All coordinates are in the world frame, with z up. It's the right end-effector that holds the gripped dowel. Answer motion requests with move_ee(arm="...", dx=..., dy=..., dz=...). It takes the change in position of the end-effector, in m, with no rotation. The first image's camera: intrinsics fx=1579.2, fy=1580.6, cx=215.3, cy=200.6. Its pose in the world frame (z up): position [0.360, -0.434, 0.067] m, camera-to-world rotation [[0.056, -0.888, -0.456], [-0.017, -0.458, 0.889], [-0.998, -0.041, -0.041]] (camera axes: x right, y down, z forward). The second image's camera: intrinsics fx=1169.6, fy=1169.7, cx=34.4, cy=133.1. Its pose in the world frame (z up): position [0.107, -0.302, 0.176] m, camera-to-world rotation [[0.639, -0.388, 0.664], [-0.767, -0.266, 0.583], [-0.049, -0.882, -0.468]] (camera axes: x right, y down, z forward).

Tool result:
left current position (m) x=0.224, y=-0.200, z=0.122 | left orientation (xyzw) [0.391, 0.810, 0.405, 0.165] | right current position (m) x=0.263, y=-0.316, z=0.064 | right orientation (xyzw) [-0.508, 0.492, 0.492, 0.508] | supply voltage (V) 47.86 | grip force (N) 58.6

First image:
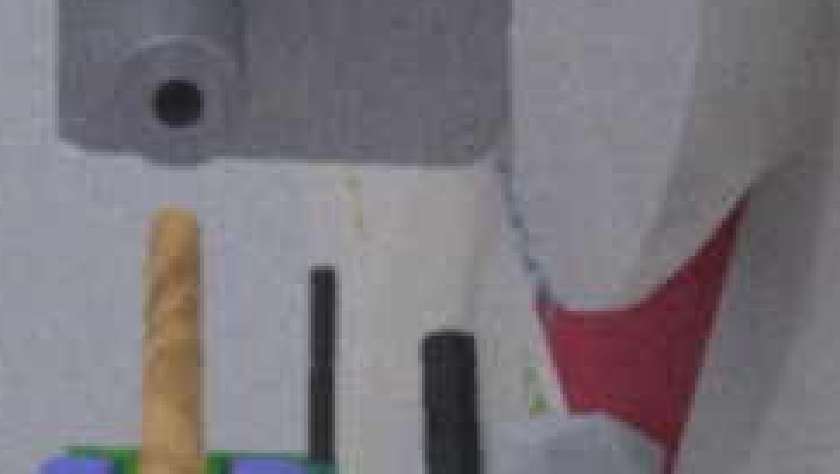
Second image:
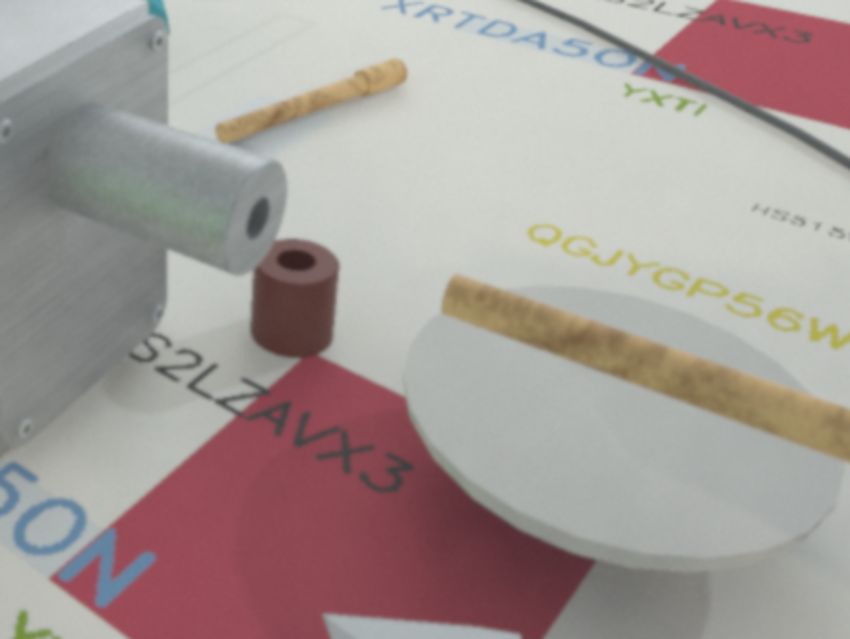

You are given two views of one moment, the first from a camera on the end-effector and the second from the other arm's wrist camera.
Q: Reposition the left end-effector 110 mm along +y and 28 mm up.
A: move_ee(arm="left", dx=0.000, dy=0.110, dz=0.028)
